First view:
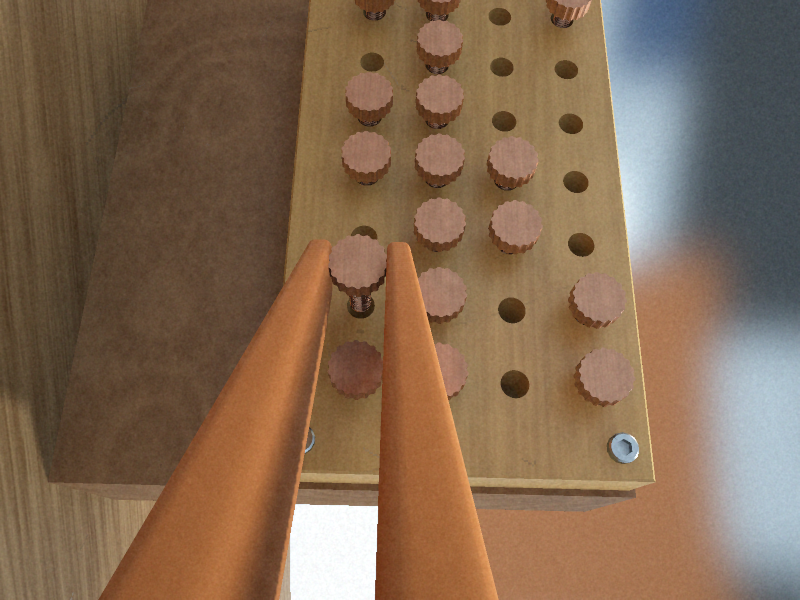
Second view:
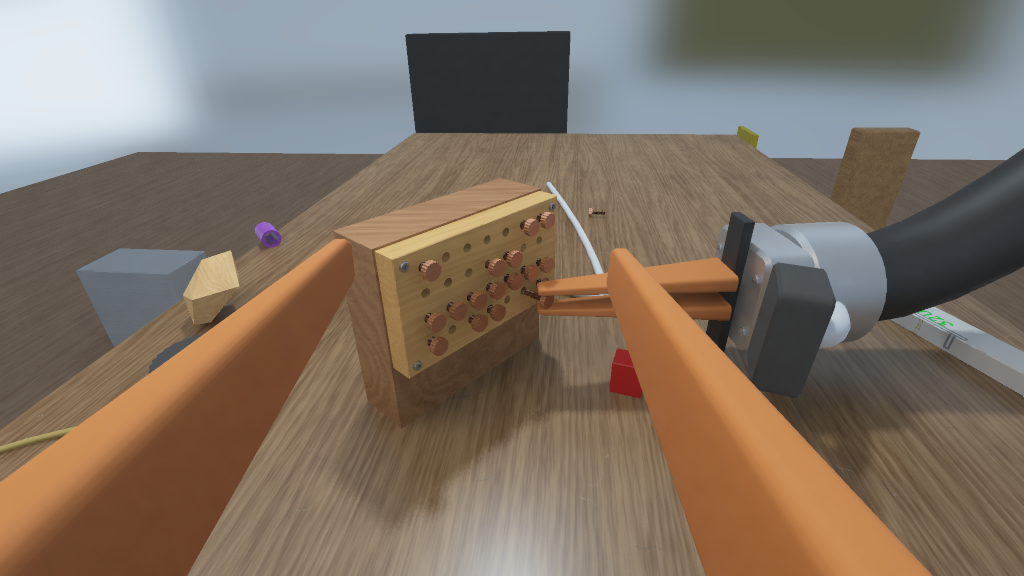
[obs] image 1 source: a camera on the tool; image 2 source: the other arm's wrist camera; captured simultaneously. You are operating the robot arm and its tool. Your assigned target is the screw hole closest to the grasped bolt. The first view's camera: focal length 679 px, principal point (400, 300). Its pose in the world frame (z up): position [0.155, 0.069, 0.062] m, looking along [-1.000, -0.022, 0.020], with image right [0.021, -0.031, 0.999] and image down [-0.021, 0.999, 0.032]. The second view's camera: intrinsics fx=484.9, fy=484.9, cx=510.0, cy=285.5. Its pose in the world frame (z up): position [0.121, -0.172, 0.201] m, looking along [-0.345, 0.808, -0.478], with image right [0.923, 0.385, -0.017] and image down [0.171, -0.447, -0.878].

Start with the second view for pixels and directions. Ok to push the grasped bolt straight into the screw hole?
Yes. It's lined up and straight, so push it straight in.
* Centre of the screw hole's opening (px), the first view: (360, 305)
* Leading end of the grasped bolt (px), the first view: (360, 302)
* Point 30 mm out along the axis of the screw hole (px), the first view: (356, 231)
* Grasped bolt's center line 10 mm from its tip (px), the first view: (359, 281)
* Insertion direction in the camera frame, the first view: [-0.03, 0.37, 0.93]
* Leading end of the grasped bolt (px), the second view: (525, 291)
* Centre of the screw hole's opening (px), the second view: (523, 290)
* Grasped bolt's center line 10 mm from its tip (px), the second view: (538, 296)
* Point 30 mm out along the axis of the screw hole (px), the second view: (562, 307)
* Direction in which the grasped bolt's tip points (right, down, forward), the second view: [-0.73, -0.31, 0.60]
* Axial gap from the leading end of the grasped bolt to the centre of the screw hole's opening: 1.6 mm
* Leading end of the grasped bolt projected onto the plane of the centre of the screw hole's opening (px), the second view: (523, 290)
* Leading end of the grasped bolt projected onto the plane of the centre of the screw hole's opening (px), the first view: (360, 305)
